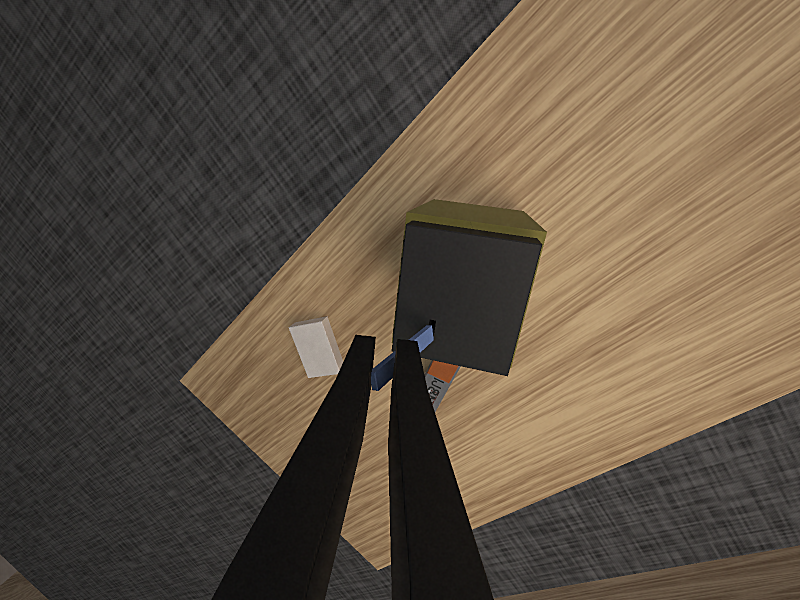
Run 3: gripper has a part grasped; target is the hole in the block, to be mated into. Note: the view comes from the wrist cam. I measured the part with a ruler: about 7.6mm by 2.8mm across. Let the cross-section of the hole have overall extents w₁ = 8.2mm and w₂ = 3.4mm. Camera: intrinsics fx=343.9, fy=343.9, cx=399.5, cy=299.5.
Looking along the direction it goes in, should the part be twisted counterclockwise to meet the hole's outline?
No.
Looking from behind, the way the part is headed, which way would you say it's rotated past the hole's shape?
Counterclockwise.
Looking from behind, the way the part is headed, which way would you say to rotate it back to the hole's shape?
Clockwise.
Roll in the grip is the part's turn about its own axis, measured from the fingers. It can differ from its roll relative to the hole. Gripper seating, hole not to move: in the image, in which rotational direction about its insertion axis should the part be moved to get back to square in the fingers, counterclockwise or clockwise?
Clockwise
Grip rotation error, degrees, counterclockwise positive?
+16.3°
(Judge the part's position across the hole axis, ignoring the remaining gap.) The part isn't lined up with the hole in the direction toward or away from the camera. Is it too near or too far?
Too far
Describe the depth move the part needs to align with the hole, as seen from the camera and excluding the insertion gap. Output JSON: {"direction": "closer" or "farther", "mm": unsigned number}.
{"direction": "closer", "mm": 1.2}
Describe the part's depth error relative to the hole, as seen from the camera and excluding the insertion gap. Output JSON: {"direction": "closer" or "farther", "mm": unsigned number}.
{"direction": "farther", "mm": 1.2}
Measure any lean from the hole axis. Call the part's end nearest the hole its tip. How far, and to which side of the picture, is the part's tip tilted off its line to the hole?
15.7° to the right
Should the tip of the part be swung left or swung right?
It should be swung left.
